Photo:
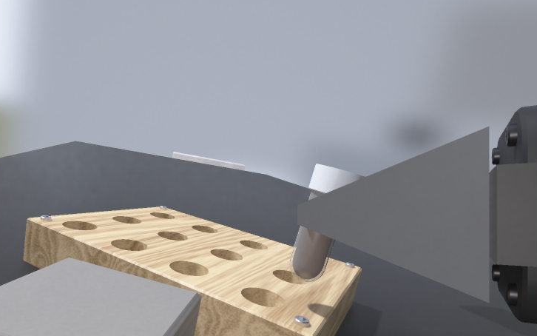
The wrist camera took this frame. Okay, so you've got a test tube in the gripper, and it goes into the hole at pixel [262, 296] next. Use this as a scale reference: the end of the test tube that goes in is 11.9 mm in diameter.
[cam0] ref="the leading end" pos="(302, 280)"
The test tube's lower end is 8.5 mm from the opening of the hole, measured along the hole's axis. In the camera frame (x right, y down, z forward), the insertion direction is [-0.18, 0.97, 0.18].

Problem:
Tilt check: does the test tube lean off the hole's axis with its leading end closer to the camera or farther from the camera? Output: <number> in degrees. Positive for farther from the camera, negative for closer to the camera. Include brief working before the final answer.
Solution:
If it were straight, the test tube would be seen about 72° from end-on
It's seen about 74° from end-on
Its tail end leans 74 - 72 = 2° farther from the camera, so its leading end points closer to the camera
Final answer: -2
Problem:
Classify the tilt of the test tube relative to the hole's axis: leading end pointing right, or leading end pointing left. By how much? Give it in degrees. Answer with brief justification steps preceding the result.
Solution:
Leading end at (302, 280)
30 mm back along its center line: (330, 194)
If it were straight, that would be at (323, 193)
The difference has a component of 6.9 px right
At about 3.23 px/mm, that's 6.9 / 3.23 = 2.1 mm
Its tail end leans asin(2.1 / 30) = 4° that way, so its leading end points left
Final answer: 4° left
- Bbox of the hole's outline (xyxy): [241, 287, 284, 307]
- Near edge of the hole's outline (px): (259, 305)
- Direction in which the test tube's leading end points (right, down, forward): [-0.26, 0.95, 0.17]
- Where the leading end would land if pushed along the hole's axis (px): (296, 303)
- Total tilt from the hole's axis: 4°
